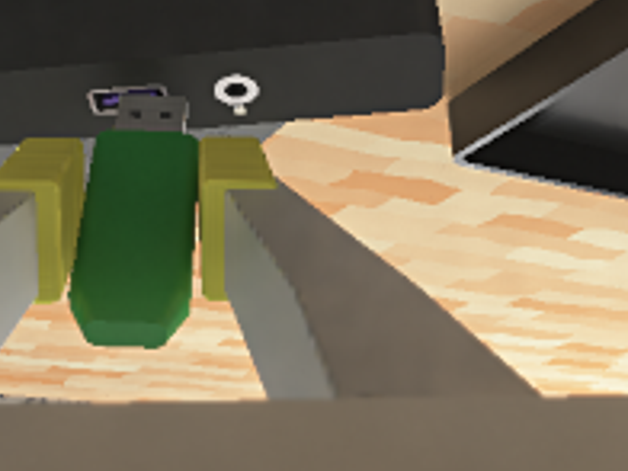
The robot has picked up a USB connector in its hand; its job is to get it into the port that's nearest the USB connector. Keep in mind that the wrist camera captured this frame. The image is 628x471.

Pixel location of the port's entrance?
[128, 99]

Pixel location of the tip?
[153, 104]

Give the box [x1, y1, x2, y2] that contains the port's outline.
[91, 87, 165, 111]

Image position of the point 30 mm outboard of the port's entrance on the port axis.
[118, 240]

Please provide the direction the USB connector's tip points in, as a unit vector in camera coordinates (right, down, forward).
[0.03, -0.65, 0.76]

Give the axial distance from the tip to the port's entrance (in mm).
1.6

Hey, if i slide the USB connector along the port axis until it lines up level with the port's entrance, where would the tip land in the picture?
[153, 97]

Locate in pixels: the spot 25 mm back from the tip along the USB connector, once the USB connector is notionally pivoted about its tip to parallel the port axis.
[147, 221]

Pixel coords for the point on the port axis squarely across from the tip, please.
[128, 106]

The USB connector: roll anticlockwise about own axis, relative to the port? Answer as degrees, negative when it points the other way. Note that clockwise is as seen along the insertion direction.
-9

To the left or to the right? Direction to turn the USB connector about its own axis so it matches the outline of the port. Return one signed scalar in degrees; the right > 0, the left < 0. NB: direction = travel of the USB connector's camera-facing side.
-9

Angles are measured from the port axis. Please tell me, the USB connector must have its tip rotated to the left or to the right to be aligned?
To the left.

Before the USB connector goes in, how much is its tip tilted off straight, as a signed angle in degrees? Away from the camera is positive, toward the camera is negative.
+11°

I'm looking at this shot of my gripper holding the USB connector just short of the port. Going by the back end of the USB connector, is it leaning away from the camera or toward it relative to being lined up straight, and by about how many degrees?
Toward the camera, 11°
